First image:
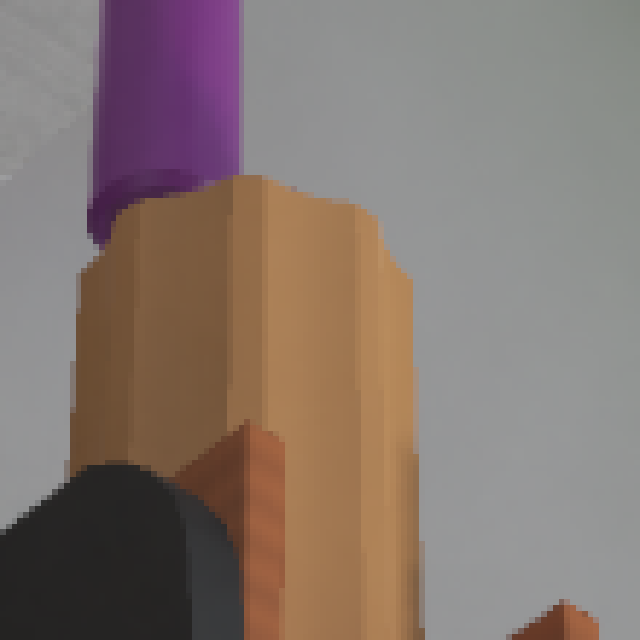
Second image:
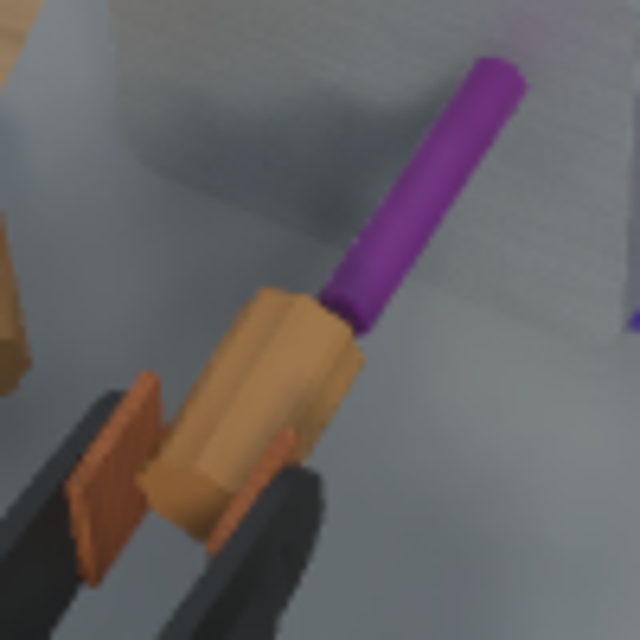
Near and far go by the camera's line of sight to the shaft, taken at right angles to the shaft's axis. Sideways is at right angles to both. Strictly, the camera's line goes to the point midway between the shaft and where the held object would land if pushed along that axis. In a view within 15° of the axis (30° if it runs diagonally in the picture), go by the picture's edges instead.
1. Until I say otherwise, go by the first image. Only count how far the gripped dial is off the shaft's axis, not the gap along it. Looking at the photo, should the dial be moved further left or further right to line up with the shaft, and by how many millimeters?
Further left, 4 mm

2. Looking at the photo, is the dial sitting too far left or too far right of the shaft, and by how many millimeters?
Too far right, 4 mm

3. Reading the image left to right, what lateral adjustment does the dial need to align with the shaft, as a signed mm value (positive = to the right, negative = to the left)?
-4 mm

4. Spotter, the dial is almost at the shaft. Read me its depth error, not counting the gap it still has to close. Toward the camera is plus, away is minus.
+5 mm

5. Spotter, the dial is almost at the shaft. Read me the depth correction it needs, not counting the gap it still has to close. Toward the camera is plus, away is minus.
-5 mm

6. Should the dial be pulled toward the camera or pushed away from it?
pushed

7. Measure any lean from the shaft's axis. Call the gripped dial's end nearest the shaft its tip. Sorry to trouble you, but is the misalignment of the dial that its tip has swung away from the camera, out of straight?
No

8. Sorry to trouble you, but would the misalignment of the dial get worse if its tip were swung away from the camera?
No
